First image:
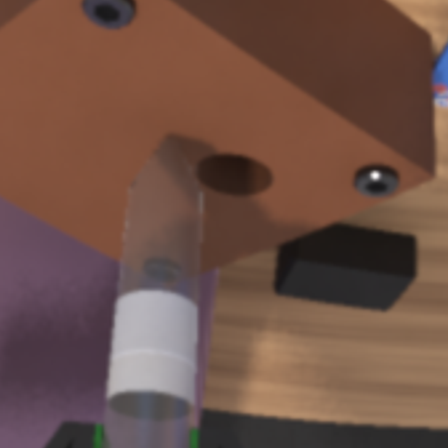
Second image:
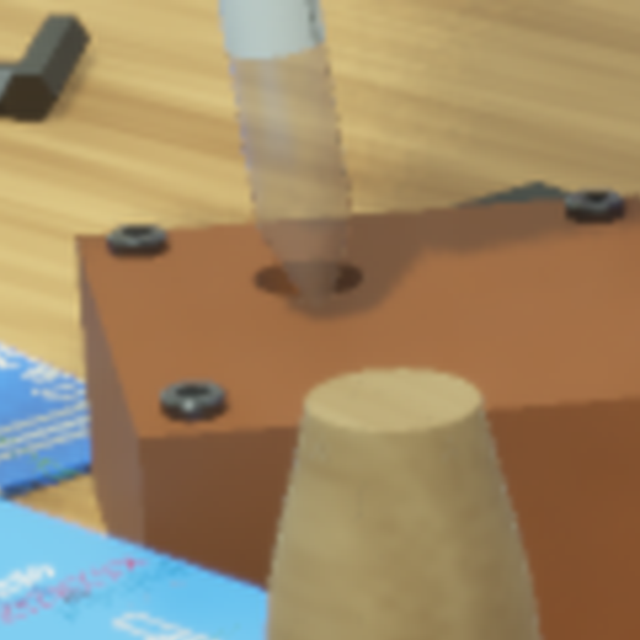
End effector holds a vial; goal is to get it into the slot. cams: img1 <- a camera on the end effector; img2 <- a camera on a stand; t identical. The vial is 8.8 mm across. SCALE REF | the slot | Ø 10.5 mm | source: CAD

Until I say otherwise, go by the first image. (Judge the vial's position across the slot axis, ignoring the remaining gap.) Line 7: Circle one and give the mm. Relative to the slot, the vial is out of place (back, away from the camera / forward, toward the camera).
Forward, toward the camera, 7.2 mm

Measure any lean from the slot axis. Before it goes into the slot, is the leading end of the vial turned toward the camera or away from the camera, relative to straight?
away

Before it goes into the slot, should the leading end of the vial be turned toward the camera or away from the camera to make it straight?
toward

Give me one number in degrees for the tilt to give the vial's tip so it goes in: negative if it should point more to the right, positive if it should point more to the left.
-5.6°

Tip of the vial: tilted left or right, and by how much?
Left by 5.6°

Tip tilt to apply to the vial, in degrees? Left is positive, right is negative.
-5.6°

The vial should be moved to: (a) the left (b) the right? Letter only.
b

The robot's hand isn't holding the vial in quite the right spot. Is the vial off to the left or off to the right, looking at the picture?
It's off to the left.
